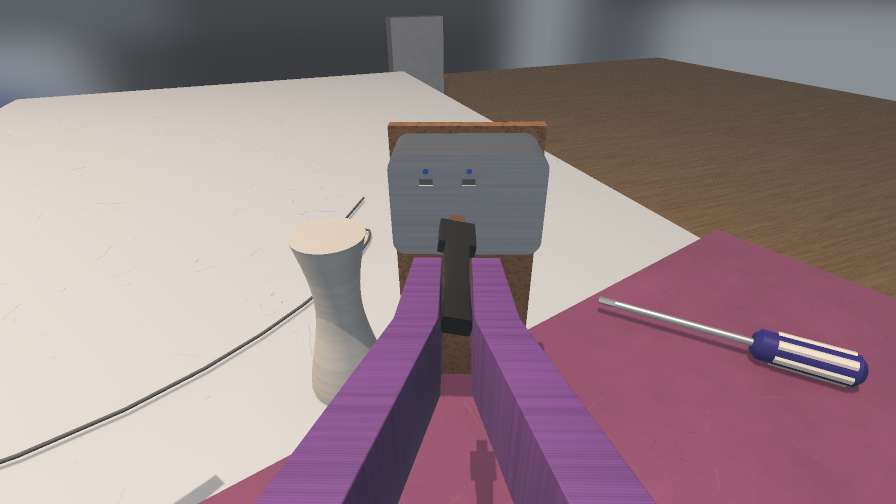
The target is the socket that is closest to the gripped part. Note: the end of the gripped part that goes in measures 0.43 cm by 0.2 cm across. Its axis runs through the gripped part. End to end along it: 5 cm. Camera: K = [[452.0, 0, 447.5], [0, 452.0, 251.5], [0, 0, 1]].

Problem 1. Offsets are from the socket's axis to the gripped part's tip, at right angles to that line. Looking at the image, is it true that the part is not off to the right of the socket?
Yes

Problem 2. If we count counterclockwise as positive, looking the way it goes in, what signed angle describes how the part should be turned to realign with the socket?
11°

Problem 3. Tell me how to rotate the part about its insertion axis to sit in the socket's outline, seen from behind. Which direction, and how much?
Counterclockwise, 11 degrees

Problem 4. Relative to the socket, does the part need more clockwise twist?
No.

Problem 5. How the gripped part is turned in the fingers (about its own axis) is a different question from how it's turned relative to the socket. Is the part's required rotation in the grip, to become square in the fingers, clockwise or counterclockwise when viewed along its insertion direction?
Counterclockwise

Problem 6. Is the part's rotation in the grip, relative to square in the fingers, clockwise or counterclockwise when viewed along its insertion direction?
Clockwise
